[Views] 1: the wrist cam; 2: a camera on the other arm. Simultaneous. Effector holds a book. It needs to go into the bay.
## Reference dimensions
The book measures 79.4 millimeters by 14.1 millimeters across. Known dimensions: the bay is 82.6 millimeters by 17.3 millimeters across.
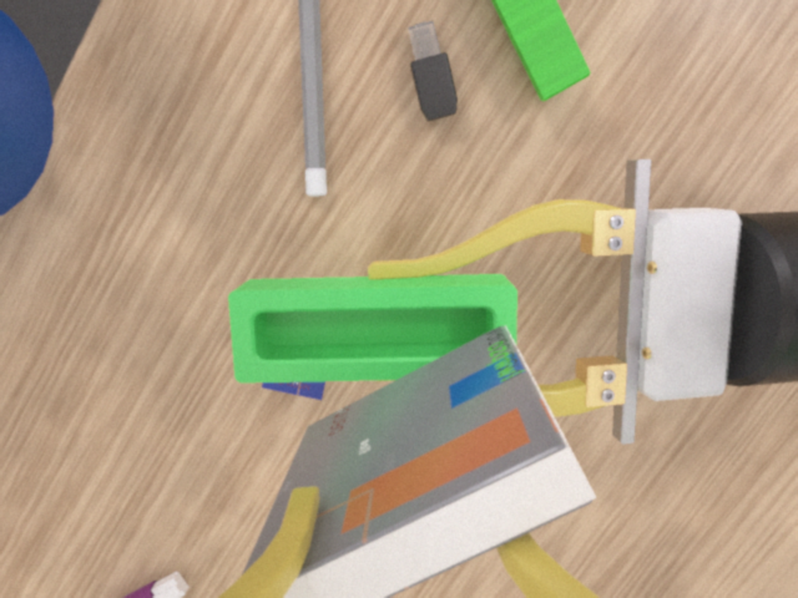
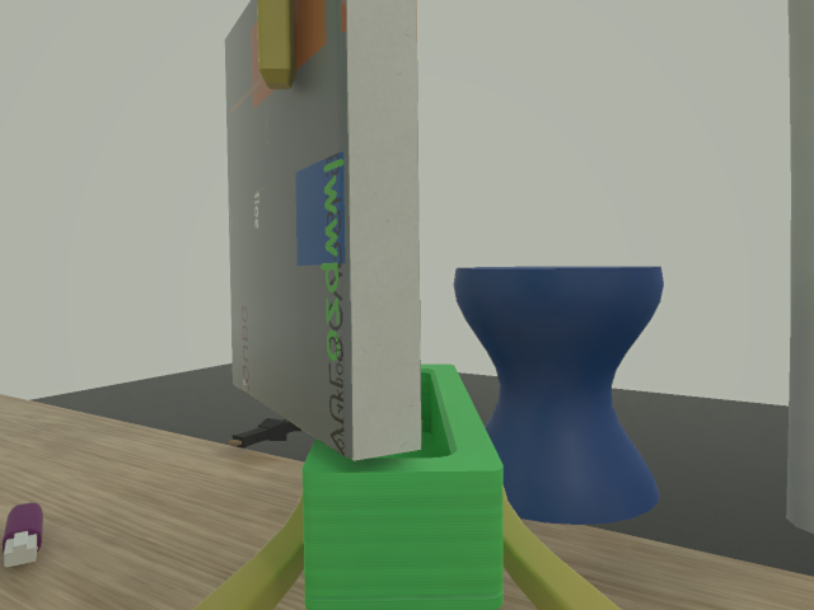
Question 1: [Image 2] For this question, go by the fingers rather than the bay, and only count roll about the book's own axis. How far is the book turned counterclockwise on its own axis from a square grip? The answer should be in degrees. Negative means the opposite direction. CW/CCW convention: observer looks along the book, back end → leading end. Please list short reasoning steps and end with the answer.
Across its leading end, its midline runs from (276, 412) to (334, 405)
Square in the fingers, that would run from (275, 409) to (336, 408)
So it's rolled about 28° counterclockwise
Answer: +28

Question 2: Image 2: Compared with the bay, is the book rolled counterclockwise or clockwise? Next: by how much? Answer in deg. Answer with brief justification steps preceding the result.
Across its leading end, its midline runs from (276, 412) to (334, 405)
Matched to the bay, that would run from (275, 409) to (336, 408)
So it's rolled about 28° counterclockwise
Answer: counterclockwise, 28°

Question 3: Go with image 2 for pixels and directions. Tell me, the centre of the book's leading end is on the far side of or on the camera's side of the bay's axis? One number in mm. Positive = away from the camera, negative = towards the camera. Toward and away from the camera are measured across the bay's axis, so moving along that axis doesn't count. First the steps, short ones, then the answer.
Image 2: leading end at (305, 409), bay at (402, 400)
Image 1: leading end at (411, 393), bay at (373, 335)
Let g be the gap along the axis, d the offset away from image 2's camera, and s the offset to the right in image 2
s ≈ -21.9 mm
In image 2 it looks -1.7 mm out along the axis: 0.97 g + 0.23 d + 0.02 s = -1.7
In image 1 it looks 16.8 mm across the axis (right is positive): -0.96 d - 0.28 s = 16.8
Solving: g = 1.3 mm, d = -11.1 mm
Answer: -11.1

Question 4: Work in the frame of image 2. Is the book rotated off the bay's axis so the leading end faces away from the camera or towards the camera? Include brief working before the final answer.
If it were straight, the book would be seen about 76° from end-on
It's seen about 78° from end-on
Its back end leans 78 - 76 = 2° away from the camera, so its leading end points towards the camera
Answer: towards
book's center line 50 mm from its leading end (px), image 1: (408, 461)
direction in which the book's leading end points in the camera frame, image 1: [0.04, -0.21, 0.98]
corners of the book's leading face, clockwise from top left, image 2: (233, 384), (280, 380), (423, 448), (350, 460)
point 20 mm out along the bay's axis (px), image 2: (401, 317)
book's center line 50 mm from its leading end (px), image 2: (301, 177)
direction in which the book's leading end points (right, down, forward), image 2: [0.01, 1.00, 0.04]
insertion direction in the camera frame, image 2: [0.01, 1.00, 0.07]
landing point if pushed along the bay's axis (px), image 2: (306, 415)
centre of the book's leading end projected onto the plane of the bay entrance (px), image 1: (411, 392)

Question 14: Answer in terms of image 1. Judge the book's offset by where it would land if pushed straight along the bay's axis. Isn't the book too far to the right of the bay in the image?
Yes

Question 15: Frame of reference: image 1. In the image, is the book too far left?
No

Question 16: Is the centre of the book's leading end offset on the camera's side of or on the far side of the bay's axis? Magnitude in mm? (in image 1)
far side, 19.9 mm

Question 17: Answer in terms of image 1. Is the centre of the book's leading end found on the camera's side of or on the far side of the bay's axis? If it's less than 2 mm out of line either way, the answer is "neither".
far side
